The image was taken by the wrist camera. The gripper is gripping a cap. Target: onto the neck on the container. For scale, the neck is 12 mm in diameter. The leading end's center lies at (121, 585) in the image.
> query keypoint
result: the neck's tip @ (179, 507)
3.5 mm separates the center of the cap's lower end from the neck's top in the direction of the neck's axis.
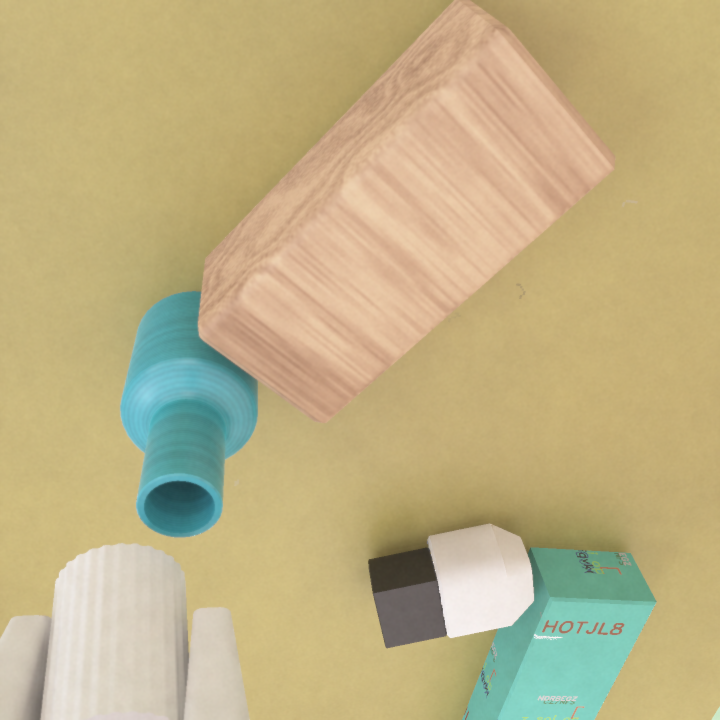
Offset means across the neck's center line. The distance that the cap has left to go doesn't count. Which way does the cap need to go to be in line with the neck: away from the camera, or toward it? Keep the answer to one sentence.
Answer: It needs to go toward the camera.
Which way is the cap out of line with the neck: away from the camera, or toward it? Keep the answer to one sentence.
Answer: It is out of line away from the camera.
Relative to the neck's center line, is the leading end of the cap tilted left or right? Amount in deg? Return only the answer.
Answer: 6.3° left
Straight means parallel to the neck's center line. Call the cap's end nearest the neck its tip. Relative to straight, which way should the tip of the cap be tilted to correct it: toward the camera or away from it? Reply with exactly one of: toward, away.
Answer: away
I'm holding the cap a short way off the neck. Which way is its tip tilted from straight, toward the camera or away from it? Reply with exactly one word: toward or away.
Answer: toward
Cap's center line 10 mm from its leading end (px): (119, 646)
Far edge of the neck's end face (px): (174, 538)
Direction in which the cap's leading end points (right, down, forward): [-0.20, -0.59, 0.78]
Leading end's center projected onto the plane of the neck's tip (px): (124, 567)
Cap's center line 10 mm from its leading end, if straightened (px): (111, 643)
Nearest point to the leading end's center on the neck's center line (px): (177, 525)
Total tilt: 7.3°
